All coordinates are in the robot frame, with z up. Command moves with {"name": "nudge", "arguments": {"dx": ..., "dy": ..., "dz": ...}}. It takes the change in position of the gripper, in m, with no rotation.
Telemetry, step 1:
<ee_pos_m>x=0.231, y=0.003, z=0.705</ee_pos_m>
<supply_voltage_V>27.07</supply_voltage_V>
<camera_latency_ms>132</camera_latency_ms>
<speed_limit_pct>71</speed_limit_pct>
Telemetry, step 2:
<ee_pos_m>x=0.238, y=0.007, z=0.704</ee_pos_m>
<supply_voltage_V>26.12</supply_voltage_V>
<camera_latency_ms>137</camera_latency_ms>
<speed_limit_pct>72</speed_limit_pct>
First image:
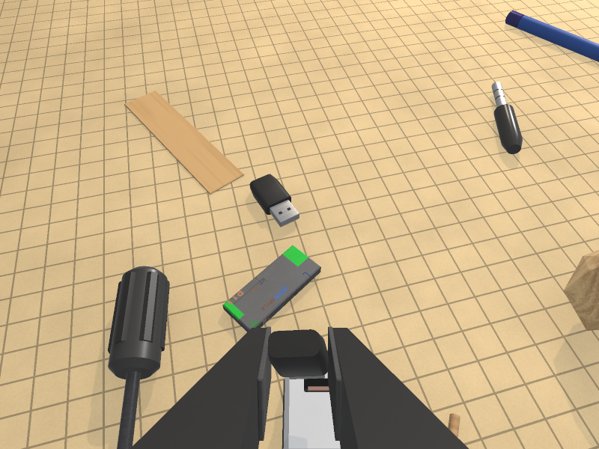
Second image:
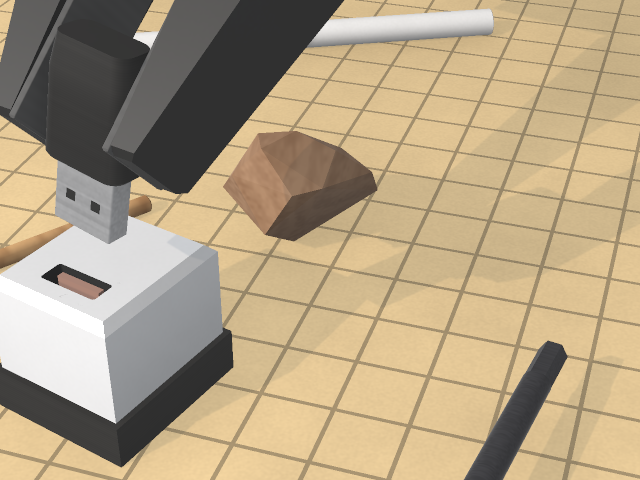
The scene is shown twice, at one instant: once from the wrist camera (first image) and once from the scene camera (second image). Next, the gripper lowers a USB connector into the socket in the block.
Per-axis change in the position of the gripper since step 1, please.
x=0.007, y=0.004, z=-0.001
